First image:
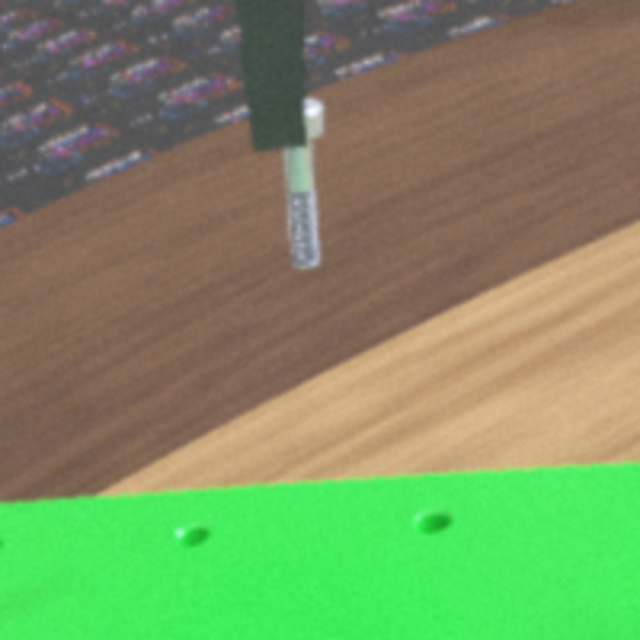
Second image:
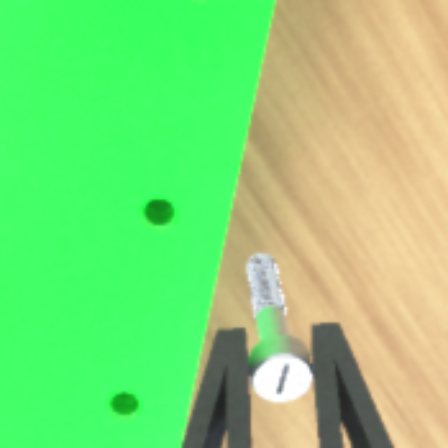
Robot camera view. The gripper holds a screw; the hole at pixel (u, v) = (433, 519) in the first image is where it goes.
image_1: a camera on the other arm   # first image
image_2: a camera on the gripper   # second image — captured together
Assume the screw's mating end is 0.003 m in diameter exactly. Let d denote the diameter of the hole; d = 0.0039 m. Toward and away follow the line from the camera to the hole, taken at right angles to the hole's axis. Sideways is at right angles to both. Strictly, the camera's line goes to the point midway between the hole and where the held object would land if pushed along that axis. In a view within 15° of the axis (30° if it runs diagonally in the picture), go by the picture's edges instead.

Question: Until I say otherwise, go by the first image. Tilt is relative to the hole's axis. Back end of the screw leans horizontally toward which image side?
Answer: Right
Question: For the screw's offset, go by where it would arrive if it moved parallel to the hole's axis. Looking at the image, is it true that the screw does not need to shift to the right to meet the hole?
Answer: No
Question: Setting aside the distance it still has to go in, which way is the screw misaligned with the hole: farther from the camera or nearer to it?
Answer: Farther
